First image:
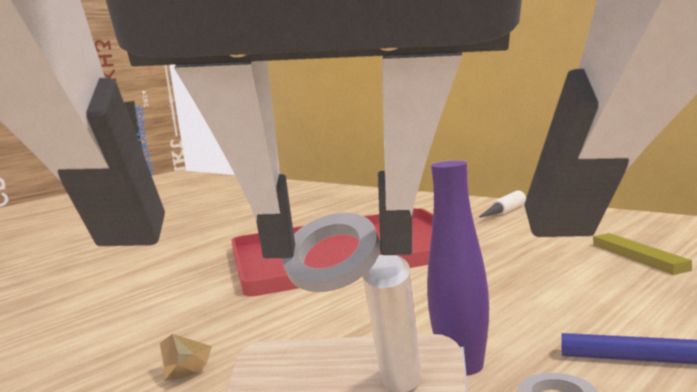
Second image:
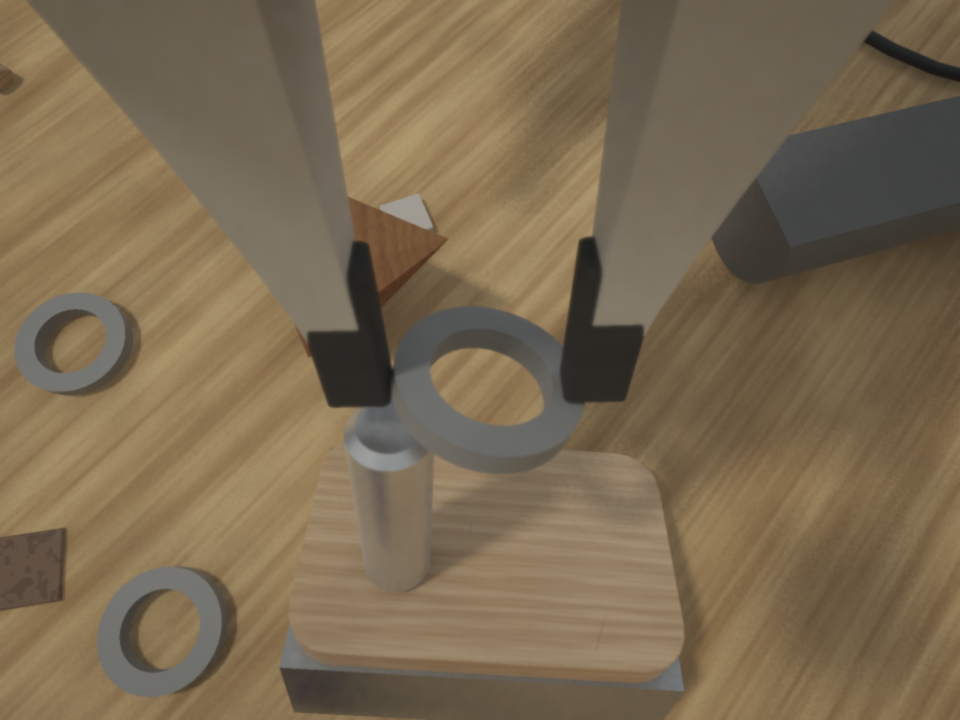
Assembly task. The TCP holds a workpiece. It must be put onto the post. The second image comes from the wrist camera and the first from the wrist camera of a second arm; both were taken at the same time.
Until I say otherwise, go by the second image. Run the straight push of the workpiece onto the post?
No. Swing the workpiece's back end 8° left, pivoting on its leading end. Shift the workpiece 0.0156 m left and 0.0016 m to the near side. Then push it straight on.
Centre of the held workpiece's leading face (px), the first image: [333, 256]
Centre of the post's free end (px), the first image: [385, 266]
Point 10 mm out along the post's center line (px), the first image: [381, 242]
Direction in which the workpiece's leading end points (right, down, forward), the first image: [0.29, 0.77, 0.58]
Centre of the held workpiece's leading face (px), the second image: [485, 393]
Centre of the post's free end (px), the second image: [389, 424]
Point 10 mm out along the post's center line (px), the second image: [387, 388]
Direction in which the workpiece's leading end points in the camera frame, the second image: [-0.22, 0.66, 0.71]
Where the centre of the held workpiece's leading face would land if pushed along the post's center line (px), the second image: [481, 420]
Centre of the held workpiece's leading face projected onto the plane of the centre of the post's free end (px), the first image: [337, 273]
